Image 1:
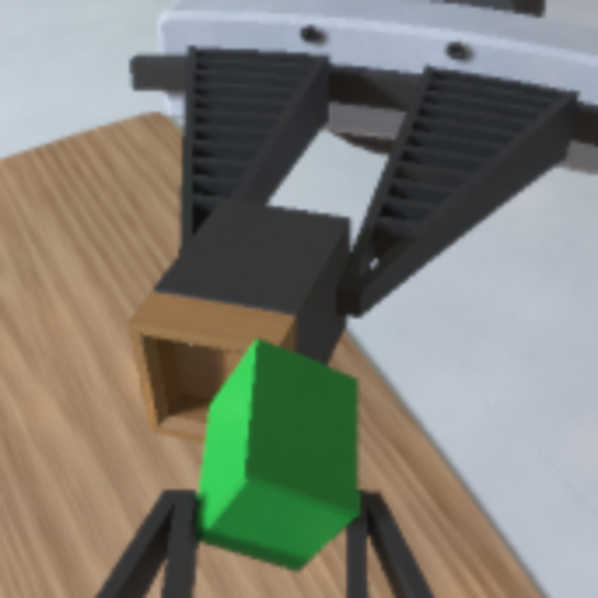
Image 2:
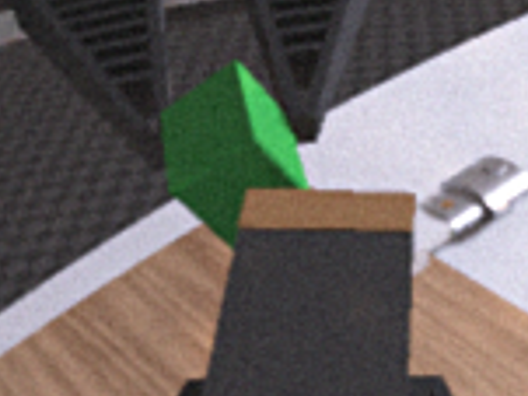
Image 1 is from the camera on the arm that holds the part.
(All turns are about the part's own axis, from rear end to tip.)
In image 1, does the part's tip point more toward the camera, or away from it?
away

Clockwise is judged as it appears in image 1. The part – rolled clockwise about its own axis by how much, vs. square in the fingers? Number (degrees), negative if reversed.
30
